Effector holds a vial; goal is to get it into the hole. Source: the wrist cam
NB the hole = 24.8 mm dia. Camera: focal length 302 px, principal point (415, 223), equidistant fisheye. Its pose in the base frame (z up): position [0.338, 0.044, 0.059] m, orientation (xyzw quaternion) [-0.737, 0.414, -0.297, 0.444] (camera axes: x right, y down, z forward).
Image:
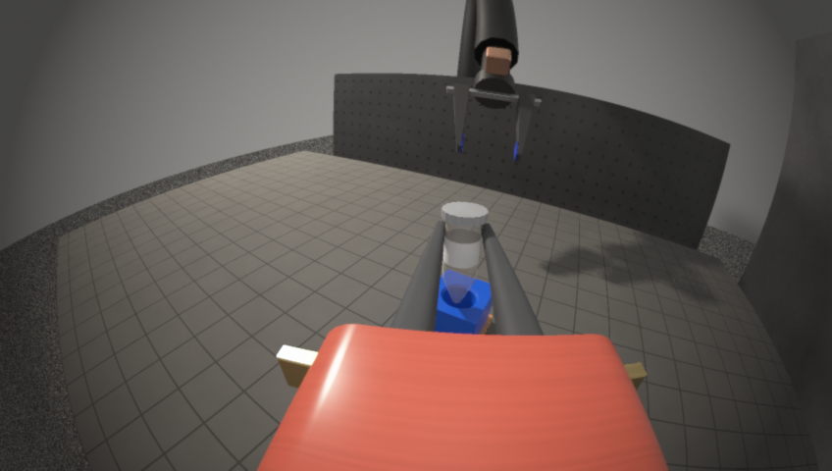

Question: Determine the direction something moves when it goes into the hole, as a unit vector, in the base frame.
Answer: [0.00, 0.00, -1.00]
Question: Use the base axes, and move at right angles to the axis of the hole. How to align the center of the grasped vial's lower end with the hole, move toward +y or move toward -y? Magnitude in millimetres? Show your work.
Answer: Move to the right ≈ 1.7 mm, along [0.26, -0.96, 0.00]
Move further from the camera ≈ 8.7 mm, along [0.96, 0.26, 0.00]
y: 1.7 × -0.96 + 8.7 × 0.26 = 0.6 mm
Answer: +y, 0.6 mm
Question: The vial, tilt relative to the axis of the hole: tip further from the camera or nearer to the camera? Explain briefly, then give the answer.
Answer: Tip at (456, 300)
50 mm back along its center line: (463, 235)
If it were straight, that would be at (468, 237)
The difference has a component of 1.5 px further from the camera
At about 0.74 px/mm, that's 1.5 / 0.74 = 2.0 mm
Its tail end leans asin(2.0 / 50) = 2° that way, so its tip points nearer to the camera
Answer: nearer
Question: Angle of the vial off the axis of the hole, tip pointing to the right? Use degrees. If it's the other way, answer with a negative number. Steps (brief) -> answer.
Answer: Tip at (456, 300)
50 mm back along its center line: (463, 235)
If it were straight, that would be at (468, 237)
The difference has a component of 5.4 px to the left
At about 1.63 px/mm, that's 5.4 / 1.63 = 3.3 mm
Its tail end leans asin(3.3 / 50) = 4° that way, so its tip points to the right
Answer: +4
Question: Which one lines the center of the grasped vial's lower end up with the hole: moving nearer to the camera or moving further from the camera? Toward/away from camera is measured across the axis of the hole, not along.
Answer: further
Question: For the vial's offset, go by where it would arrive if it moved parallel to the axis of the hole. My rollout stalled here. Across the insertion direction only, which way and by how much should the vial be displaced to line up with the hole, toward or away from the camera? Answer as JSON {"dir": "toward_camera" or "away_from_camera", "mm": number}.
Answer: {"dir": "away_from_camera", "mm": 8.7}
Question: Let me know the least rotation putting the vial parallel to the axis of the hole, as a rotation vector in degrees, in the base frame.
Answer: [4, -1, 0]
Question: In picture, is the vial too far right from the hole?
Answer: No
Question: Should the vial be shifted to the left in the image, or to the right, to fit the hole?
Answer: It should be shifted to the right.
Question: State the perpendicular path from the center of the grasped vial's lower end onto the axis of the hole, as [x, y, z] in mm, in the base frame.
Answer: [8.8, 0.7, 0.0]
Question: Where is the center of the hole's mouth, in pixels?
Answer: (459, 295)
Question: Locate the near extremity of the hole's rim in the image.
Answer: (457, 306)
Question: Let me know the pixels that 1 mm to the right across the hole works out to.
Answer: 1.4
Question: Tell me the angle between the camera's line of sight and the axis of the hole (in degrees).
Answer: 52°
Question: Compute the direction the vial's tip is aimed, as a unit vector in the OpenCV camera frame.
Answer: [-0.02, 0.92, 0.38]
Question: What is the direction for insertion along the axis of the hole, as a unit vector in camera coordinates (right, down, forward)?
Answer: [-0.07, 0.90, 0.43]
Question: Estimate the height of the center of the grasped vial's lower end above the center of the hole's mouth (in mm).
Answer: 2.0 mm
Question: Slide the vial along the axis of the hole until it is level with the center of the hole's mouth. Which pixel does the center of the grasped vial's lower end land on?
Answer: (456, 302)
